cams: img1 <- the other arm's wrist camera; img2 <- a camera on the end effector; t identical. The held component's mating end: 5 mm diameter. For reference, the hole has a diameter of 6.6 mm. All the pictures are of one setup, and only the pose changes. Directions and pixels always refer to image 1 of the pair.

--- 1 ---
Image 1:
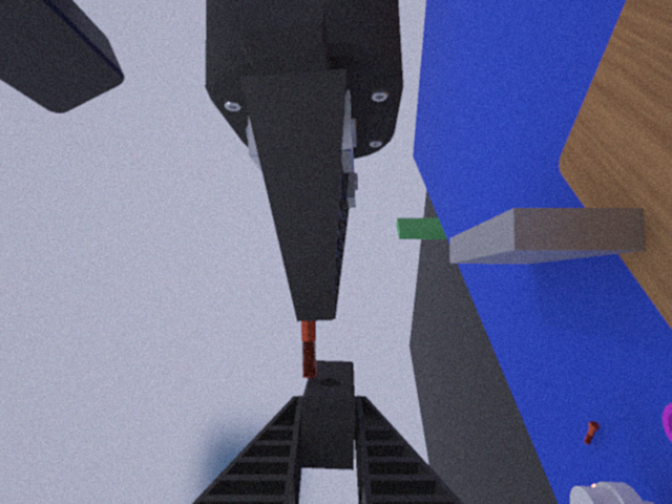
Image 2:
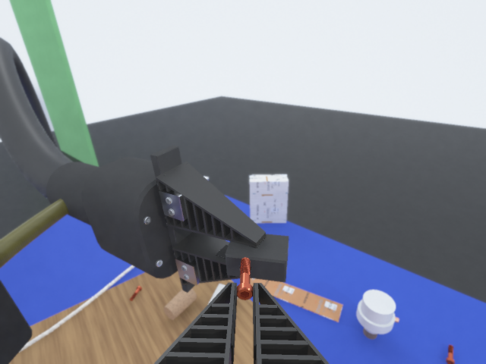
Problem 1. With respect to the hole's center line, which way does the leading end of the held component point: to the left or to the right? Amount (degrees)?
Right, 2°

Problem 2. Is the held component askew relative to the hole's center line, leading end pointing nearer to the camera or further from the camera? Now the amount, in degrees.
Nearer, 10°
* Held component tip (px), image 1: (309,376)
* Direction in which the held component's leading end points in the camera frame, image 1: [0.03, 0.99, -0.13]
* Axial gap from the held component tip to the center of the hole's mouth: 1.3 mm

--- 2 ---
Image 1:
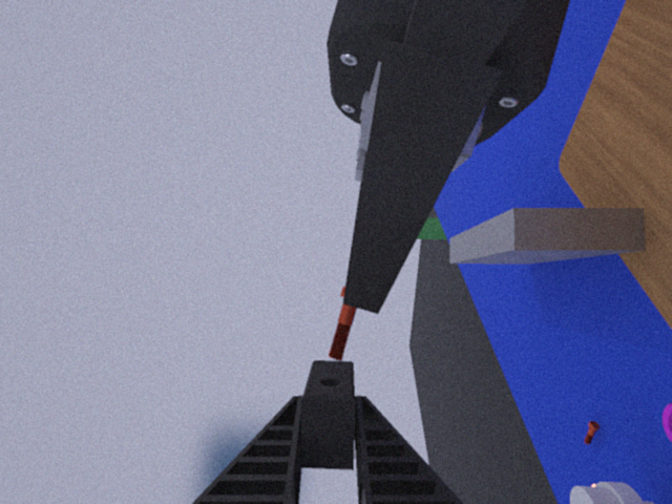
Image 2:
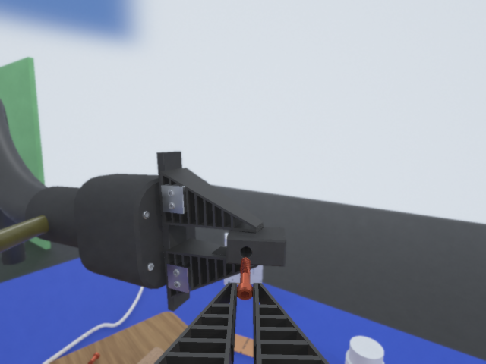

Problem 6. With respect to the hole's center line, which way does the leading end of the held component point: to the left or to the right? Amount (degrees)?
Left, 15°

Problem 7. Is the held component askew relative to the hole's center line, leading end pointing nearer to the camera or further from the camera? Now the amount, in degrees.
Nearer, 3°
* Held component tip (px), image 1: (335,357)
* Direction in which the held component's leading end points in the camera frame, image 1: [-0.27, 0.96, 0.00]
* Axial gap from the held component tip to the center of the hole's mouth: 7.8 mm

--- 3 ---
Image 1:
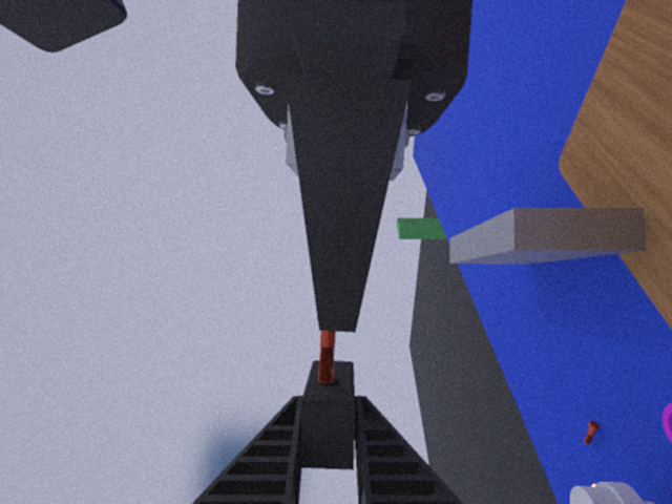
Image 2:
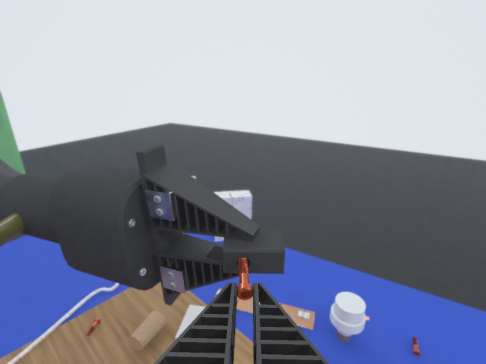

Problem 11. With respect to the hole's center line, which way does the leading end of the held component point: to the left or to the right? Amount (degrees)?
Left, 2°

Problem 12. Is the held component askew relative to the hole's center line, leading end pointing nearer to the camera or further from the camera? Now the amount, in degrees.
Nearer, 4°
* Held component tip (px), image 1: (325,381)
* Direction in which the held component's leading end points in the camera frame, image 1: [-0.06, 1.00, -0.01]
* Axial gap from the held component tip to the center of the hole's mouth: 0.3 mm

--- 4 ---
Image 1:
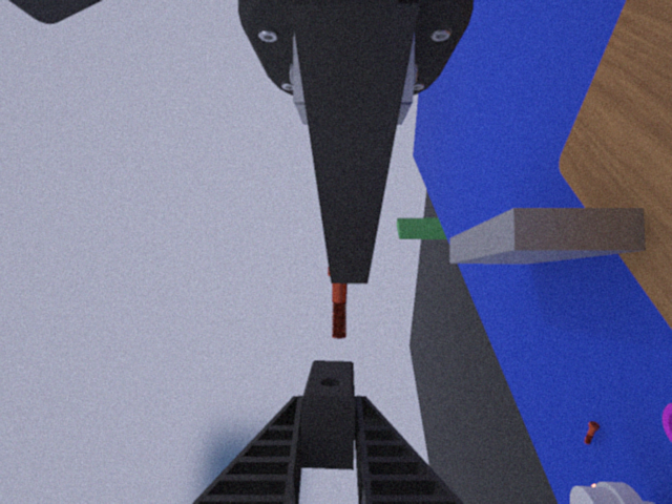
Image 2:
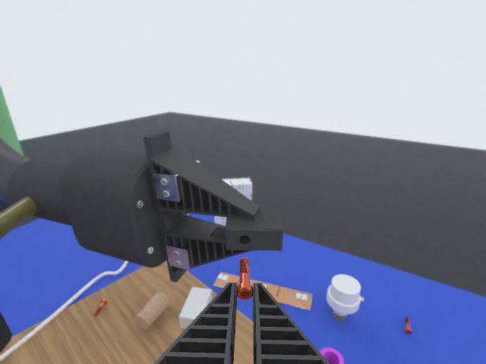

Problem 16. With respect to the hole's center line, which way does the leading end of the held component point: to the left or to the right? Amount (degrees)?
0°

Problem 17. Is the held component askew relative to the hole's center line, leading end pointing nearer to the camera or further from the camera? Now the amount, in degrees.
Nearer, 2°
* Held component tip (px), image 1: (339,337)
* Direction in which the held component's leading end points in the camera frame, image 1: [-0.01, 1.00, 0.02]
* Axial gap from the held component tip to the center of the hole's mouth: 14.5 mm

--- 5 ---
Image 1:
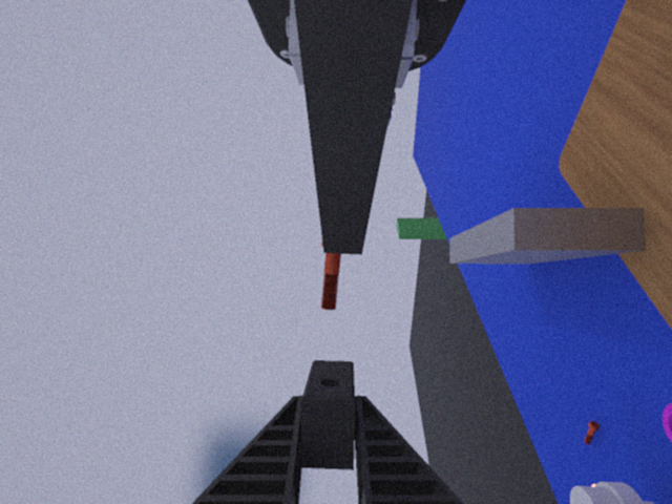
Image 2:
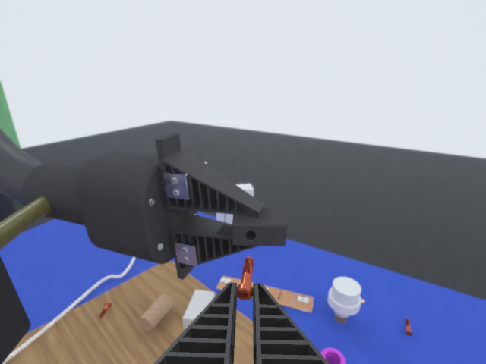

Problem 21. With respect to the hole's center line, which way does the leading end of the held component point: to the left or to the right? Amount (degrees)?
Left, 4°

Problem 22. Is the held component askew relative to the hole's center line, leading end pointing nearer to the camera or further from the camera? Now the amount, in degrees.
Further, 6°
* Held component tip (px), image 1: (328,308)
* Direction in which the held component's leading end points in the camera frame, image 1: [-0.09, 0.98, 0.16]
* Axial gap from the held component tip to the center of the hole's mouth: 23.8 mm
